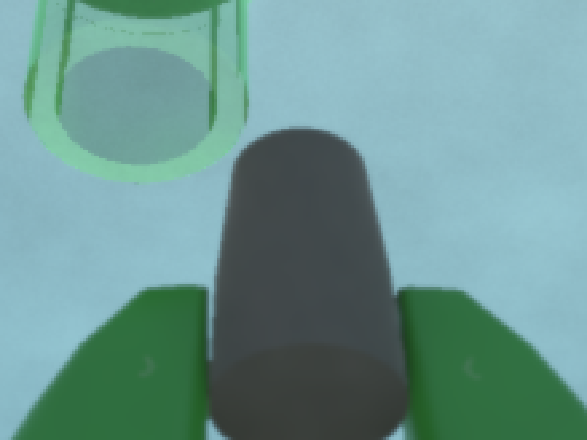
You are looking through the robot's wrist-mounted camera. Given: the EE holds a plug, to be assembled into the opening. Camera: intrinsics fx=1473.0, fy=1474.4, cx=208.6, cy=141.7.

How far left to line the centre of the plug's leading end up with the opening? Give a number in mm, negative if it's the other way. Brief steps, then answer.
Tip at [298, 176], opening at [136, 107]
Gap along the axis ≈ 8.5 mm
Pushed straight in, it lands at [295, 116]
Its miss has a component of 159.9 px right
Scale that way ≈ 9.85 px/mm
Offset = 159.9 / 9.85 = 16.2 mm
Answer: +16.2
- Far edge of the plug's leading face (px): [295, 221]
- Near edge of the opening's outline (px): [133, 46]
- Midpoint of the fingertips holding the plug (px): [302, 297]
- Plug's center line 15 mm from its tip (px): [303, 295]
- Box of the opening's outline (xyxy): [54, 46, 216, 164]
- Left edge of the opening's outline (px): [55, 107]
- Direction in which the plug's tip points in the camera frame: [0.01, -0.70, 0.71]
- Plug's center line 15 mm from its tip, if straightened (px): [304, 295]
